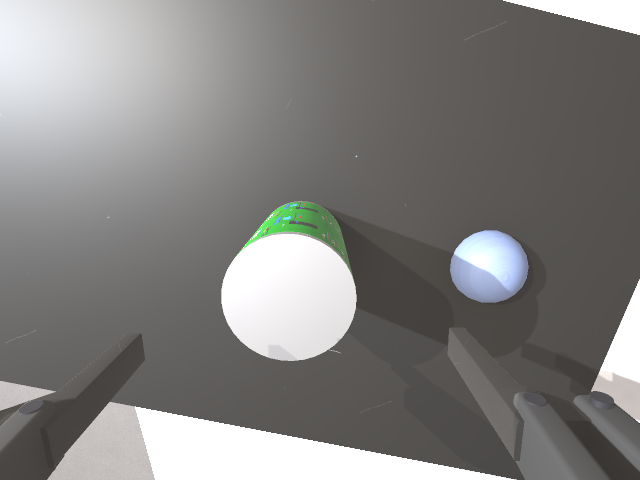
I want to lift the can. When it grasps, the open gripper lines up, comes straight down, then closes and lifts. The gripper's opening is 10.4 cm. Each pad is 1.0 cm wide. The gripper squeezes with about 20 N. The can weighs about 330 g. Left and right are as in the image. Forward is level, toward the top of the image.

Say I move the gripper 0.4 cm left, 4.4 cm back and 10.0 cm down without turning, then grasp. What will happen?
It slips out as the fingers close.

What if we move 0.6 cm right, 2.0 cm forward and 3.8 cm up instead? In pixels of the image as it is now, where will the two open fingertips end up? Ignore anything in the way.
[84, 351] and [532, 343]

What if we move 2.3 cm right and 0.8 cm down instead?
[216, 335] and [503, 330]

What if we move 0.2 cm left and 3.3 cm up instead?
[78, 410] and [483, 404]

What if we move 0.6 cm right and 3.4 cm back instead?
[170, 433] and [458, 429]

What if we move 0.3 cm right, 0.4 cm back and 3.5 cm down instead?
[187, 315] and [427, 311]

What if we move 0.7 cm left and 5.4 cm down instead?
[180, 290] and [396, 286]

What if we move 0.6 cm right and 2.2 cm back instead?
[166, 403] and [460, 398]

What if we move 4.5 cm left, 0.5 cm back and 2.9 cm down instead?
[70, 323] and [317, 319]
